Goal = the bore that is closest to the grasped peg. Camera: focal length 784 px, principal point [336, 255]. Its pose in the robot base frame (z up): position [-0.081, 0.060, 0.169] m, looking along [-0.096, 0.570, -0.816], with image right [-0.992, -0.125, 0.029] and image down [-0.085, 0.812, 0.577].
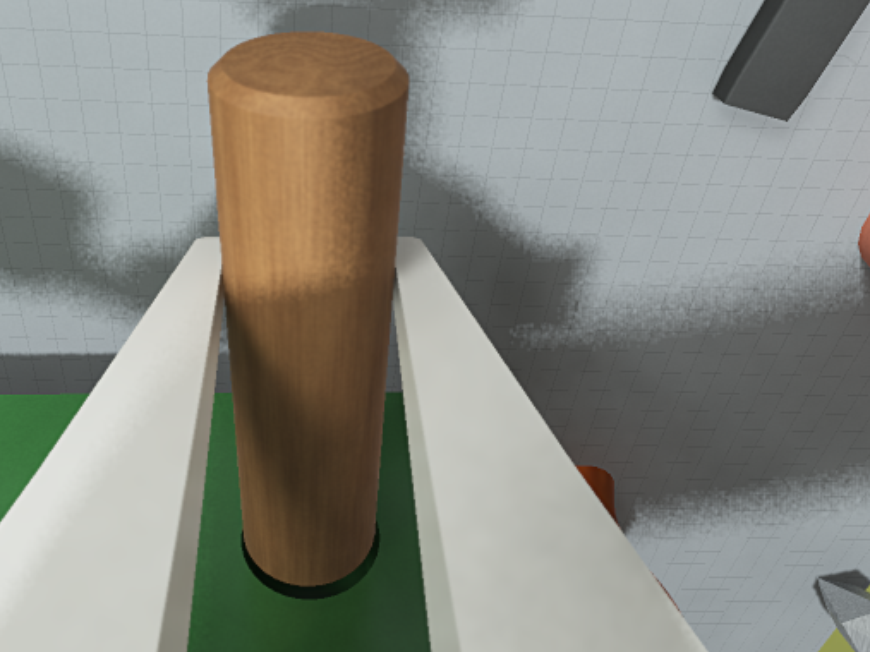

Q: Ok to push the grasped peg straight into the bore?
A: Yes. It's lined up and straight, so guide it straight in.
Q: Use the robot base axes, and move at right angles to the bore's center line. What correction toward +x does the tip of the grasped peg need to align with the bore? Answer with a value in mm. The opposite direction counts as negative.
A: 0
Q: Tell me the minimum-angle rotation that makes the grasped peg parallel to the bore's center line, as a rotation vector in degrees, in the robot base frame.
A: [0, 0, 0]
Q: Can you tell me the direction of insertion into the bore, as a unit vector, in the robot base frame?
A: [-0.11, 0.99, 0.00]
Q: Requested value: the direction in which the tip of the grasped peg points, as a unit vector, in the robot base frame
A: [-0.11, 0.99, 0.00]
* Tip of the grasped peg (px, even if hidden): [309, 531]
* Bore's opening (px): [310, 535]
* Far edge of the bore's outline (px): [310, 479]
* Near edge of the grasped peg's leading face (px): [309, 582]
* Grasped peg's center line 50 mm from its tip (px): [309, 358]
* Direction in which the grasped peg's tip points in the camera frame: [-0.02, 0.82, 0.58]
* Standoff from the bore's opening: 1 mm
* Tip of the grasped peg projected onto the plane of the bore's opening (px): [309, 534]
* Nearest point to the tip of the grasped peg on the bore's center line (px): [310, 531]
